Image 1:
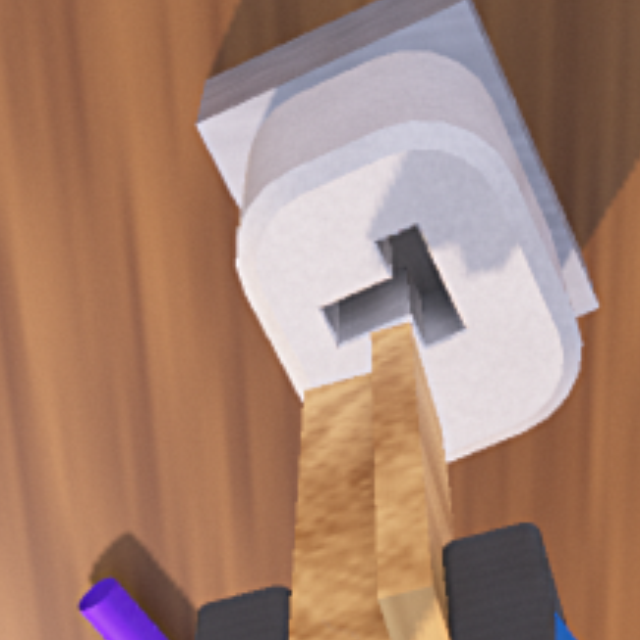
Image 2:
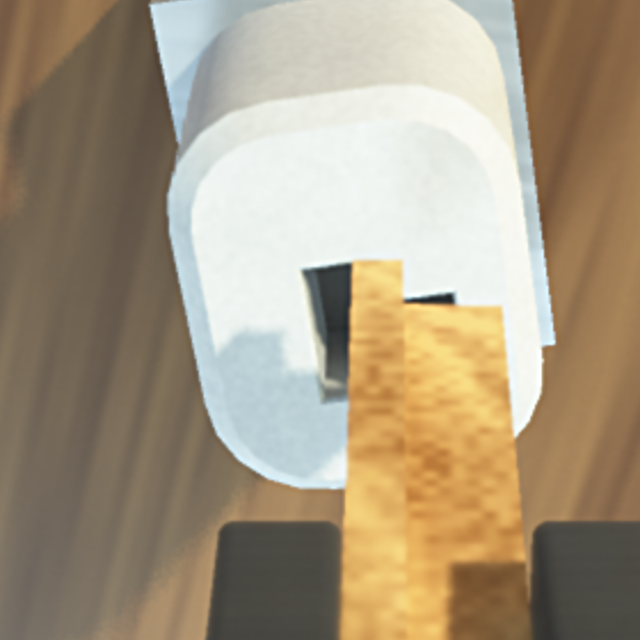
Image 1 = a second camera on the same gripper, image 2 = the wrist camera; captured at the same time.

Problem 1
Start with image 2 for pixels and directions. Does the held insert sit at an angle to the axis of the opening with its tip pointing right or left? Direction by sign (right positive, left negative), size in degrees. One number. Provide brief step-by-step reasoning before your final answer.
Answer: Tip at (427, 326)
30 mm back along its center line: (435, 596)
If it were straight, that would be at (439, 570)
The difference has a component of 4.8 px left
At about 18.82 px/mm, that's 4.8 / 18.82 = 0.3 mm
Its rear end leans asin(0.3 / 30) = 1° that way, so its tip points right
Final answer: 1
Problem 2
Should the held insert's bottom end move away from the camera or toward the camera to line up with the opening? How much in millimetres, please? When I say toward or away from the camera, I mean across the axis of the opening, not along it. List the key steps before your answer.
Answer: Image 2: tip at (427, 326), opening at (384, 327)
Image 1: tip at (368, 392), opening at (386, 302)
Let g be the gap along the axis, d the offset away from image 2's camera, and s the offset to the right in image 2
s ≈ 2.9 mm
In image 2 it looks 0.0 mm out along the axis: 0.43 g + 0.9 d - 0.02 s = 0.0
In image 1 it looks 7.0 mm out along the axis: 0.38 g - 0.9 d + 0.22 s = 7.0
Solving: g = 7.9 mm, d = -3.7 mm
Final answer: away, 3.7 mm
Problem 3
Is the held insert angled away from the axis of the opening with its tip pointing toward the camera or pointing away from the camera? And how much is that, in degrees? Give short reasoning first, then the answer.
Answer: If it were straight, the held insert would be seen about 26° from end-on
It's seen about 29° from end-on
Its rear end leans 29 - 26 = 3° away from the camera, so its tip points toward the camera
Final answer: toward, 3°
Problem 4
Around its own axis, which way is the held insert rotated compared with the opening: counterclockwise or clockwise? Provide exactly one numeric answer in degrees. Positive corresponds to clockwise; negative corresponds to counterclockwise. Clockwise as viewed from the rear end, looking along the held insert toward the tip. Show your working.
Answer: Across its tip, its midline runs from (353, 326) to (502, 326)
Matched to the opening, that would run from (354, 335) to (501, 316)
So it's rolled about 9° clockwise
Final answer: 9
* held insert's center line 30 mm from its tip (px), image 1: (371, 566)
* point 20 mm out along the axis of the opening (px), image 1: (393, 408)
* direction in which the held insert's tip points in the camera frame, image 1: [0.01, -0.42, 0.91]
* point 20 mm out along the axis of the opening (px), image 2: (385, 469)
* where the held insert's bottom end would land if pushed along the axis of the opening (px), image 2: (425, 276)
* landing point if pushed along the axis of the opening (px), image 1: (366, 352)
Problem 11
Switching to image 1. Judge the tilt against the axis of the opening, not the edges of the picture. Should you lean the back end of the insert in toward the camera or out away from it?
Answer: away
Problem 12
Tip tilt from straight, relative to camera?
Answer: 3° away from the camera.
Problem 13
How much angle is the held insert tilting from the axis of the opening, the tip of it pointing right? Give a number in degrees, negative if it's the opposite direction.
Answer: 0
